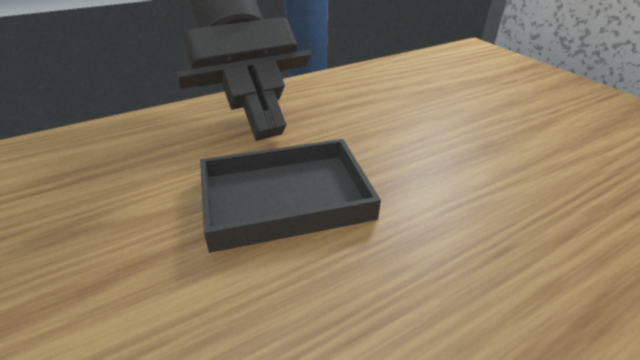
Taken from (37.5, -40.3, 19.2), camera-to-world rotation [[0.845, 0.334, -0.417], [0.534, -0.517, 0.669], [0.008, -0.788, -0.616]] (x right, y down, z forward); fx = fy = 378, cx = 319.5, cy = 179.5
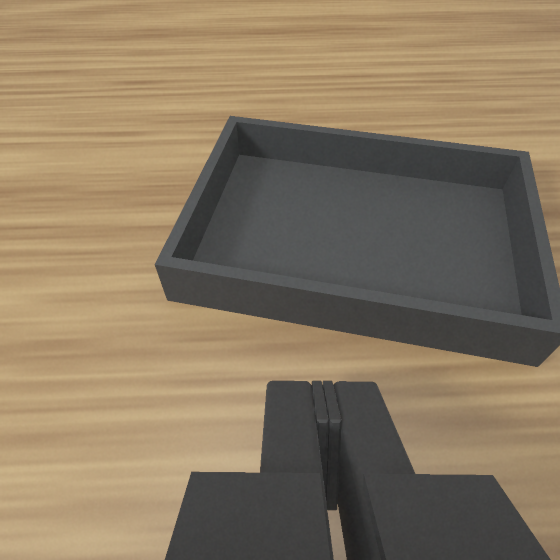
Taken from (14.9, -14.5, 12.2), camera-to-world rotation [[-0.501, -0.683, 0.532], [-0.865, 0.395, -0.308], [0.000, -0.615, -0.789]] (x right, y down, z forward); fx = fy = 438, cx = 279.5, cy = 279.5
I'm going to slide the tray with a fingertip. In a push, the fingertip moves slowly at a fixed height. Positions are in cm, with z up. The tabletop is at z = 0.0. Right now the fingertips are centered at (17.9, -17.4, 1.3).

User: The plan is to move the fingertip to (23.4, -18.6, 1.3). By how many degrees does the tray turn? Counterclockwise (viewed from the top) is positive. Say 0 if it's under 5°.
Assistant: -16
